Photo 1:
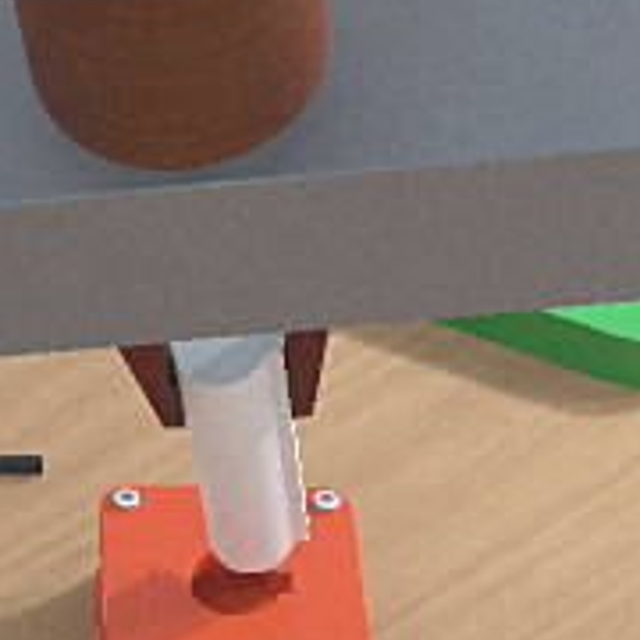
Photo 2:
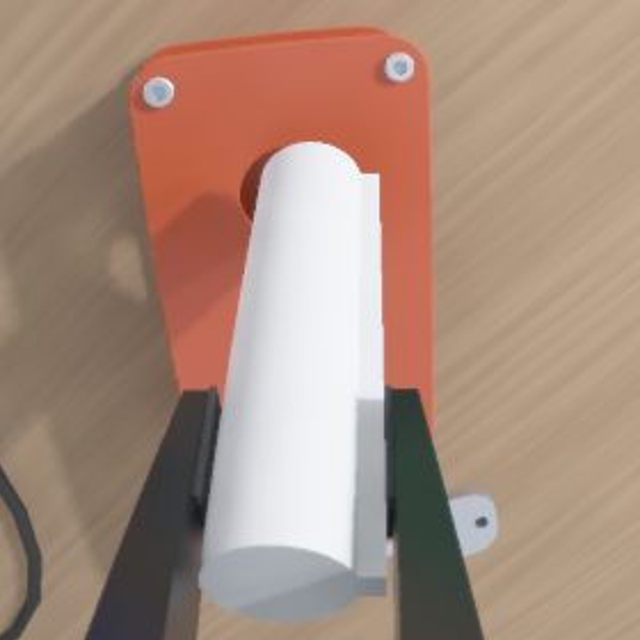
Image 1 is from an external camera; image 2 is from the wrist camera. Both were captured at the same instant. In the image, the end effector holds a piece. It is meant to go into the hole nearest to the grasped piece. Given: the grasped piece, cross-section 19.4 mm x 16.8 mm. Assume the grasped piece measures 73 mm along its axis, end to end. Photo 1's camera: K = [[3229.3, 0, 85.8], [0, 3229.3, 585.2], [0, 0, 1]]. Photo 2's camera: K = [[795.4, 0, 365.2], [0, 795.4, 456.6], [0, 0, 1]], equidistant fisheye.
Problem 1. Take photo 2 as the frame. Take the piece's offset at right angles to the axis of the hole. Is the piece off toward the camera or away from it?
toward
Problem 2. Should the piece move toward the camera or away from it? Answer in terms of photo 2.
away
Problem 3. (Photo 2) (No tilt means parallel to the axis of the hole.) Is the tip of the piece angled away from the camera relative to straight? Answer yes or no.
no
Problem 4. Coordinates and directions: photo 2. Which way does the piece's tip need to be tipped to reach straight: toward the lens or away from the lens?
Away from the lens, by 13°.
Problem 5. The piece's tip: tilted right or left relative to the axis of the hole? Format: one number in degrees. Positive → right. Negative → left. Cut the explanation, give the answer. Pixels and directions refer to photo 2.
+14
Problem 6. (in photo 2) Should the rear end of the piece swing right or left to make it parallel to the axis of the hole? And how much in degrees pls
14° right
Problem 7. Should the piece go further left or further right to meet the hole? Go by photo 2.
left
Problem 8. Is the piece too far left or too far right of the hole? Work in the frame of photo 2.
right
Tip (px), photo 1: (252, 535)
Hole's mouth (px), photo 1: (233, 581)
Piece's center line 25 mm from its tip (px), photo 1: (241, 475)
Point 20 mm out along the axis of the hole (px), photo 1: (242, 510)
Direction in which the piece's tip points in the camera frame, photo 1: [0.12, 0.44, 0.89]
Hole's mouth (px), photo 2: (289, 196)
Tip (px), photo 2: (311, 185)
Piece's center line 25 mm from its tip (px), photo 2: (302, 280)
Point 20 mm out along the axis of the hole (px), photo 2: (301, 232)
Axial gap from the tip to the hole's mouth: 8.8 mm
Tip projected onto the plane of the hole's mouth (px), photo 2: (305, 172)
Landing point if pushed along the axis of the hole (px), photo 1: (248, 566)
